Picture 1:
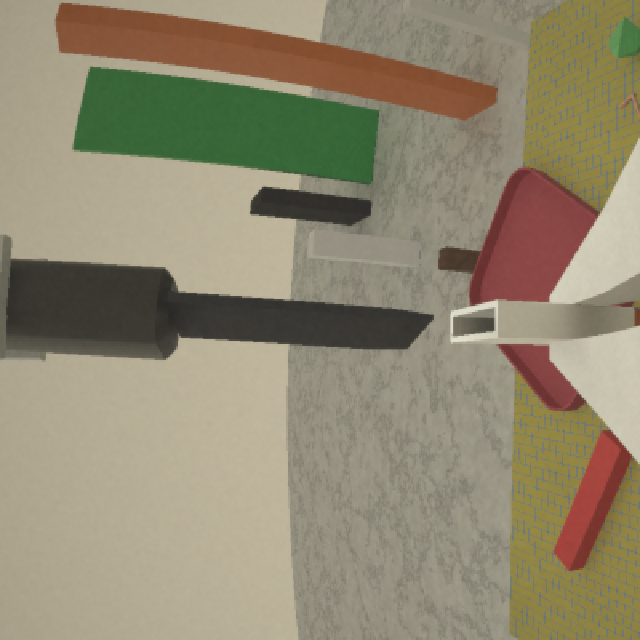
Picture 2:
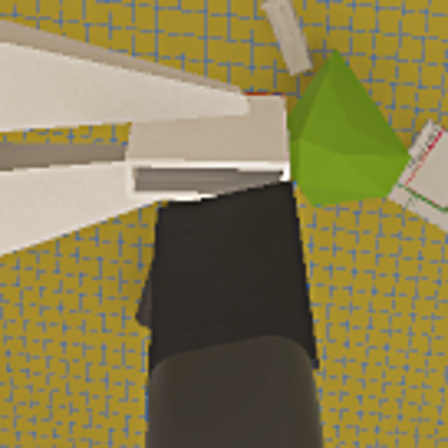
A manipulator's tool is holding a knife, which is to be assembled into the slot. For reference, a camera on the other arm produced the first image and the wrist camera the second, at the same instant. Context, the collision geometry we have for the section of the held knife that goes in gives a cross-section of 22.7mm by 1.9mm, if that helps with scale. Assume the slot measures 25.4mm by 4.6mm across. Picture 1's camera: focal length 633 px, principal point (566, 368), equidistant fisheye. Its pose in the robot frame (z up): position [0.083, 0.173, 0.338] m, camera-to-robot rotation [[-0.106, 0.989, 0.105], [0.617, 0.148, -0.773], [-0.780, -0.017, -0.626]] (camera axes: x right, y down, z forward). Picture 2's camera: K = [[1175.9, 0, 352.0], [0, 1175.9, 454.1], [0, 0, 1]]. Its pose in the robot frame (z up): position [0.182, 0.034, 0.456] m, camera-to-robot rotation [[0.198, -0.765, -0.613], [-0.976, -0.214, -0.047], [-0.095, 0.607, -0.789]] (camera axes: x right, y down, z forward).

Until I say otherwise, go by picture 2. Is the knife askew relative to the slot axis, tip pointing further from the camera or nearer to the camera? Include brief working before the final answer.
If it were straight, the knife would be seen about 25° from end-on
It's seen about 28° from end-on
Its back end leans 28 - 25 = 3° further from the camera, so its tip points nearer to the camera
=> Nearer

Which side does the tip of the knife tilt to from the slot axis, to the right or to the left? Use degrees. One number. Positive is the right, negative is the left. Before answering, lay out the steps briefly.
Tip at (225, 196)
50 mm back along its center line: (233, 379)
If it were straight, that would be at (221, 361)
The difference has a component of 13.3 px to the right
At about 7.76 px/mm, that's 13.3 / 7.76 = 1.7 mm
Its back end leans asin(1.7 / 50) = 2° that way, so its tip points to the left
=> -2

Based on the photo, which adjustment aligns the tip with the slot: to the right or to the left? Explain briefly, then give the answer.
Tip at (225, 196), slot at (207, 181)
Gap along the axis ≈ 10.6 mm
Pushed straight in, it lands at (226, 169)
Its miss has a component of 17.6 px to the right
Scale that way ≈ 5.92 px/mm
Offset = 17.6 / 5.92 = 3.0 mm
=> Left

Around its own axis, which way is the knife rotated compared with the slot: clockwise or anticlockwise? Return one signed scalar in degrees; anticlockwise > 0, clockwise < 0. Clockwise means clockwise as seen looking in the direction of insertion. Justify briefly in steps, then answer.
Across its tip, its midline runs from (158, 210) to (292, 181)
Matched to the slot, that would run from (156, 195) to (293, 196)
So it's rolled about 13° anticlockwise
=> 13

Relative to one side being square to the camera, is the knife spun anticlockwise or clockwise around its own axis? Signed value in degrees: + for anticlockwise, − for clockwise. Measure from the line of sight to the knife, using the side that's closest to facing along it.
12

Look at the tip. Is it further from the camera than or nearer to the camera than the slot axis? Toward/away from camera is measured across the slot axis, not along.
Nearer

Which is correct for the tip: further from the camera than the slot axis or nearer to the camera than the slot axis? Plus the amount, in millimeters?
2.3 mm nearer

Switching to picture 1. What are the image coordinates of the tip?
(418, 333)

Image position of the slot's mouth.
(471, 323)

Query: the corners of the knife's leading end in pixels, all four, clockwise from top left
(433, 314), (433, 319), (406, 349), (406, 345)

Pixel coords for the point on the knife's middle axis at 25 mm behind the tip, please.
(298, 324)

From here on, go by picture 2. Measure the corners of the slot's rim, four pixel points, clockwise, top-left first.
(131, 166), (282, 169), (282, 194), (133, 192)

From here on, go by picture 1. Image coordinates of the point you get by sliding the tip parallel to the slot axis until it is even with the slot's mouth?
(466, 334)

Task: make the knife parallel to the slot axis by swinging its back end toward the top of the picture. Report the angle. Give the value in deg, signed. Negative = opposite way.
-3

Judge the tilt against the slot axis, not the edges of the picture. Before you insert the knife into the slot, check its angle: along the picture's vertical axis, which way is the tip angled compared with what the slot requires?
Down

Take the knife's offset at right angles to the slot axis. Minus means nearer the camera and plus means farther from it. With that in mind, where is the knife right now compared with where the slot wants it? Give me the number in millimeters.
+2.9 mm

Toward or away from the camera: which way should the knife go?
Toward the camera
